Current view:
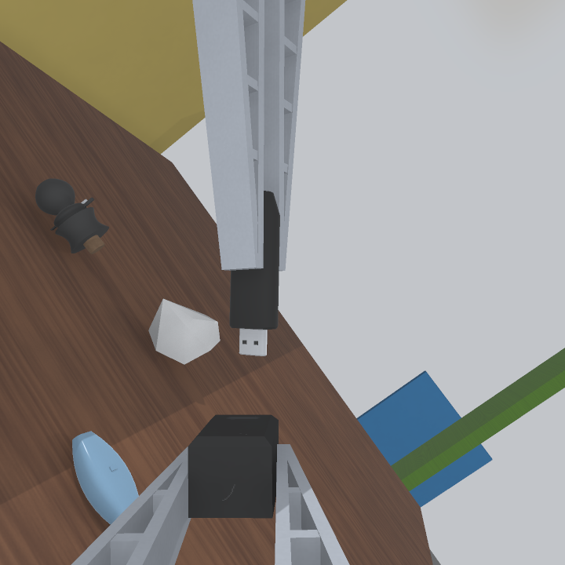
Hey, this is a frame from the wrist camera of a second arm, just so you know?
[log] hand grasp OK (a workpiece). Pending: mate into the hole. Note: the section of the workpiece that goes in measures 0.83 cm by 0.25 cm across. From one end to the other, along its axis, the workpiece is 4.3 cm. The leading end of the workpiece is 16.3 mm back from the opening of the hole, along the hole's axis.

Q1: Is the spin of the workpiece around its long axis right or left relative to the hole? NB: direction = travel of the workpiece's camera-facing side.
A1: Left
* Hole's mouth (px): [243, 417]
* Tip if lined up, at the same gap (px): [242, 355]
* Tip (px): [252, 355]

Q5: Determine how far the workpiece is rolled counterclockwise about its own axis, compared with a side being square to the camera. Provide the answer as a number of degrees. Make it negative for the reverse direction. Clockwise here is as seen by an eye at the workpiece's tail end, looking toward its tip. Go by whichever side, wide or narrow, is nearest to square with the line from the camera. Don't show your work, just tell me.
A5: -35.0
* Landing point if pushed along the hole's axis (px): [253, 417]
